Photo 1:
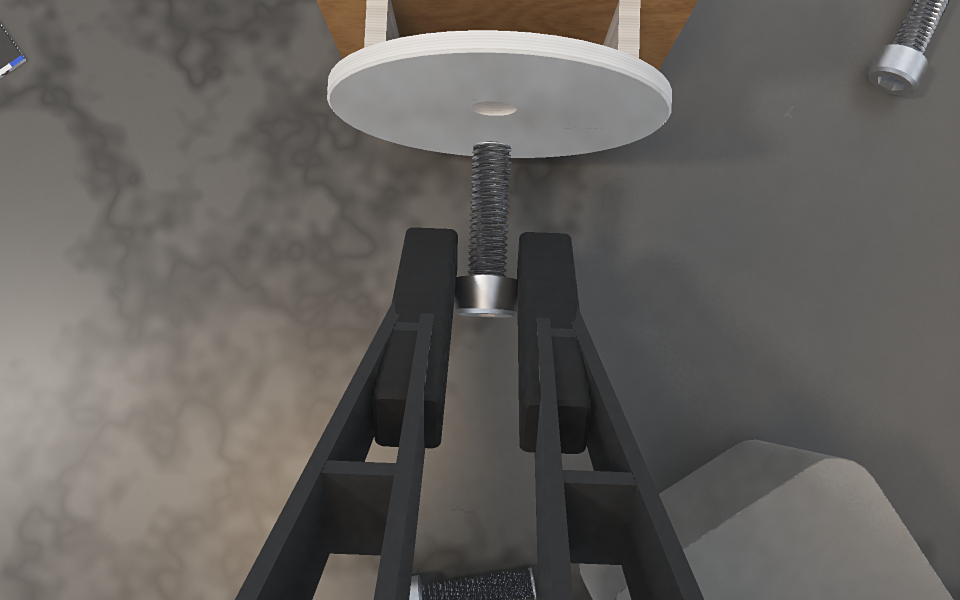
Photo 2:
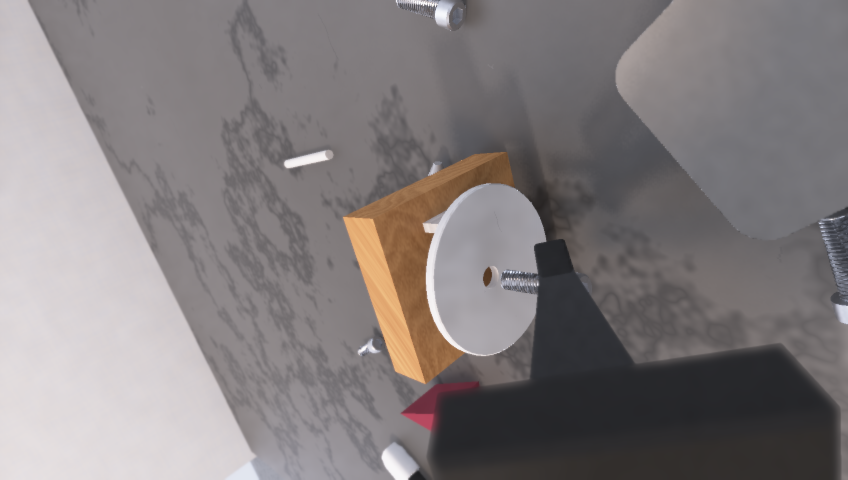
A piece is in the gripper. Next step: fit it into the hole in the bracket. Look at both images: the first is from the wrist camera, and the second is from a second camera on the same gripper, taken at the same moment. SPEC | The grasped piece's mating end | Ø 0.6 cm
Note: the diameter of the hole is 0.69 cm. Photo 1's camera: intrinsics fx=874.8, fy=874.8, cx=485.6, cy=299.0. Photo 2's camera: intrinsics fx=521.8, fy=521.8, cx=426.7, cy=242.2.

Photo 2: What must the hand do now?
It's lined up and straight, so push it straight in.
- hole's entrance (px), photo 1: (493, 108)
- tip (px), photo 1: (492, 146)
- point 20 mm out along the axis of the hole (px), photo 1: (488, 240)
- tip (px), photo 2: (506, 279)
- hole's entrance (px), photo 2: (490, 277)
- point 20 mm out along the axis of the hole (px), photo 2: (546, 286)
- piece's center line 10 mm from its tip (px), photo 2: (534, 283)
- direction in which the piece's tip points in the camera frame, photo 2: [-0.66, -0.07, 0.75]
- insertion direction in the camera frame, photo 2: [-0.66, -0.07, 0.75]
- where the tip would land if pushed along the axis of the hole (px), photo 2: (491, 276)
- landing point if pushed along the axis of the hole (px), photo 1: (493, 109)
